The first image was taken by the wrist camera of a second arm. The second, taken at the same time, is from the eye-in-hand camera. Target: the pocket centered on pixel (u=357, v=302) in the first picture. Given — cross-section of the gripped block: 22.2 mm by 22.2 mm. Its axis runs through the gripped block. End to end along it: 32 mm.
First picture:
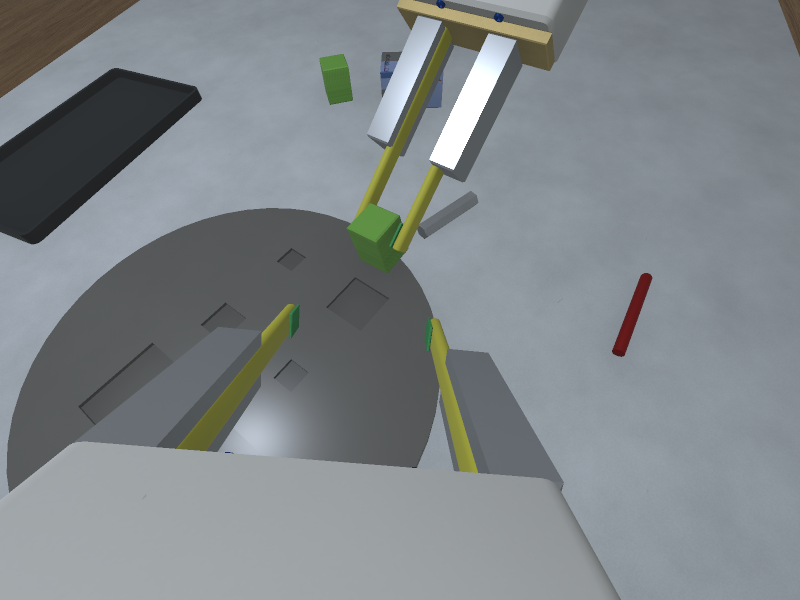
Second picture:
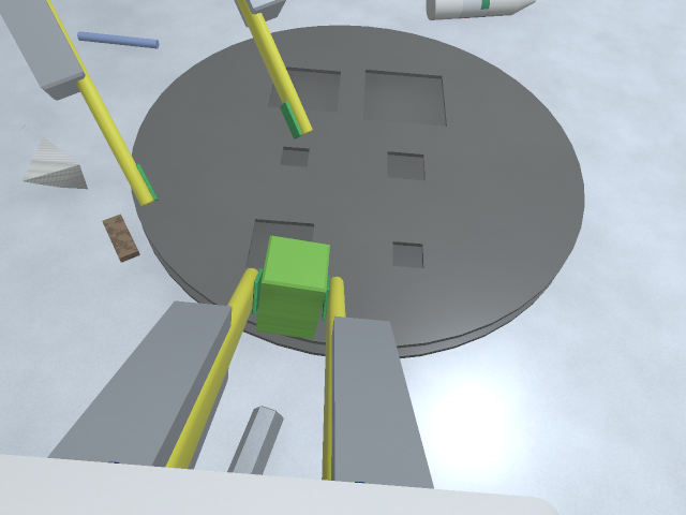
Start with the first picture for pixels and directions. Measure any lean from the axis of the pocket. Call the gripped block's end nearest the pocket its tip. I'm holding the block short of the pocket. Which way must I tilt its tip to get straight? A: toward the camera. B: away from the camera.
B
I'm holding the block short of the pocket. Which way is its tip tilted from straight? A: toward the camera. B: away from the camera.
A
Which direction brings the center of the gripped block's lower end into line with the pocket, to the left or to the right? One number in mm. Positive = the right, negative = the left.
-21
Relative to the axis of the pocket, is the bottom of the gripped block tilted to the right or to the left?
right
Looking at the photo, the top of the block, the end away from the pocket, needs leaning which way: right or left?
right
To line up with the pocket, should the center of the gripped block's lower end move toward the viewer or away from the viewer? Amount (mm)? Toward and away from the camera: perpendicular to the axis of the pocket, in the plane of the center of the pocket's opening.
toward, 30 mm
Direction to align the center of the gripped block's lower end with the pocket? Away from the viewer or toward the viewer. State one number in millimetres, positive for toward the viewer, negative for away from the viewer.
30
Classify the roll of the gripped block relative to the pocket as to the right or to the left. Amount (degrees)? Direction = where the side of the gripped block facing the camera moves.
0°
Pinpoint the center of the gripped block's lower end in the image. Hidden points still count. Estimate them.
(384, 255)
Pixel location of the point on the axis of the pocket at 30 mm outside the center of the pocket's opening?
(350, 274)
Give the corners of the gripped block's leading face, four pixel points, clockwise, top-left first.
(382, 238), (406, 249), (387, 273), (362, 260)
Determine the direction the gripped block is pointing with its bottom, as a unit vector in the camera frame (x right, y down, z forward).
[0.18, 0.51, 0.84]
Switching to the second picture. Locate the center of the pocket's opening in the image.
(281, 244)
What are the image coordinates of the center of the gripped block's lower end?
(287, 312)
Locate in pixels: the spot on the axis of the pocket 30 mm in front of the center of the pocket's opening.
(278, 198)
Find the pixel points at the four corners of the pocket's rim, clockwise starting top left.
(255, 218), (314, 223), (308, 272), (245, 267)
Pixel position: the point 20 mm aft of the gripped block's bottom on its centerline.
(293, 282)
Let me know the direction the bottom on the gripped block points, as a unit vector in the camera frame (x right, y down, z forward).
[-0.18, 0.65, 0.74]
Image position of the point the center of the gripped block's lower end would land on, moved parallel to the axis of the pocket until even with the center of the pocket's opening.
(288, 317)
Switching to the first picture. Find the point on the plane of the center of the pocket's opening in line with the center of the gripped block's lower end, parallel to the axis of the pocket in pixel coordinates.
(385, 258)
